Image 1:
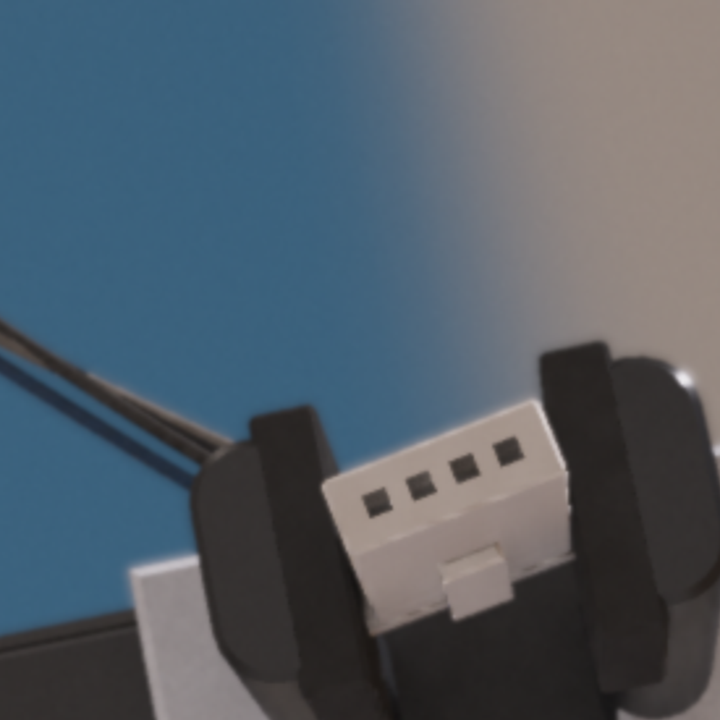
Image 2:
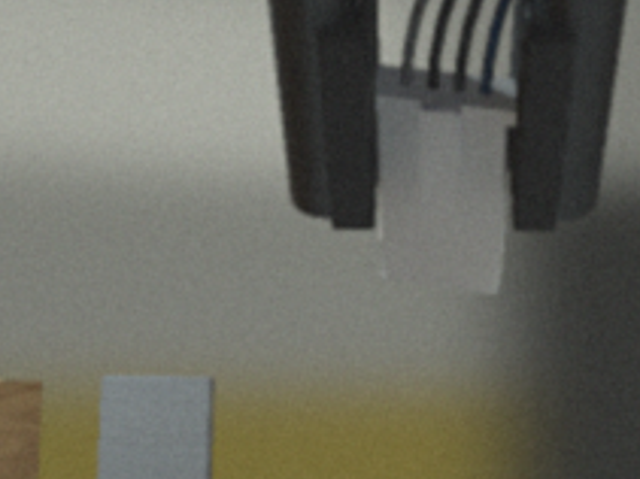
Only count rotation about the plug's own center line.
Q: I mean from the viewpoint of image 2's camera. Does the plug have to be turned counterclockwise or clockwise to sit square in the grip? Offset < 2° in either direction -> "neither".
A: counterclockwise

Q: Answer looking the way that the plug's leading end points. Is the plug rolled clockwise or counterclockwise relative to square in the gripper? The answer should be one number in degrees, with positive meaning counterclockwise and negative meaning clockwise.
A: -9.9

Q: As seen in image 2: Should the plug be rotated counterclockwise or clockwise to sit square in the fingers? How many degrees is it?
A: counterclockwise, 9.9°

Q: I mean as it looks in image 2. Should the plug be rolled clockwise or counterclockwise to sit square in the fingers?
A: counterclockwise

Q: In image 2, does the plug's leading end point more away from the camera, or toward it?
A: away
